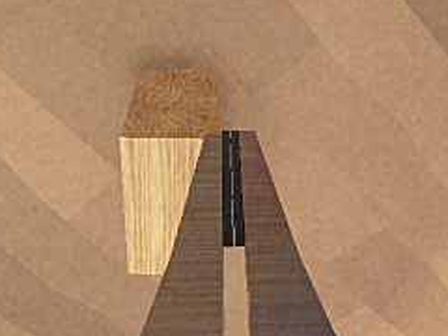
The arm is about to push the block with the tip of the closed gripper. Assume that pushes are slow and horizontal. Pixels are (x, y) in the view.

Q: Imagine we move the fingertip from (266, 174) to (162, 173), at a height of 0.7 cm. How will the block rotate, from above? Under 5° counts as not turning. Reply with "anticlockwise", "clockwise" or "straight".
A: clockwise
